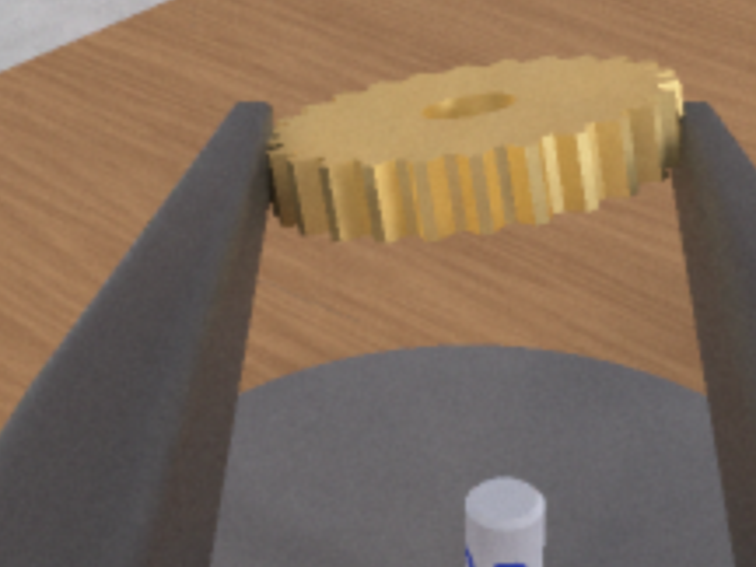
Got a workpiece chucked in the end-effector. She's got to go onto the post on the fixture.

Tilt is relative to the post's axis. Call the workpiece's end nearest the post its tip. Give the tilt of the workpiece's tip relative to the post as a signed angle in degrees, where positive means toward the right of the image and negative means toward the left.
+9°
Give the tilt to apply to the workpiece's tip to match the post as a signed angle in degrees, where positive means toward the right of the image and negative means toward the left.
-9°
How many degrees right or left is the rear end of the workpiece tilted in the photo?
9° left.
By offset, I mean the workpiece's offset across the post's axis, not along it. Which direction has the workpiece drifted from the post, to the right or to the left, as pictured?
It has drifted to the left.
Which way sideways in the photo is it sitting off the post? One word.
left
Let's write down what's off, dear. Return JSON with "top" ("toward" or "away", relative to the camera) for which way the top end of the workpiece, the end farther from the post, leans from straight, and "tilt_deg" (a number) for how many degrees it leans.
{"top": "away", "tilt_deg": 15}
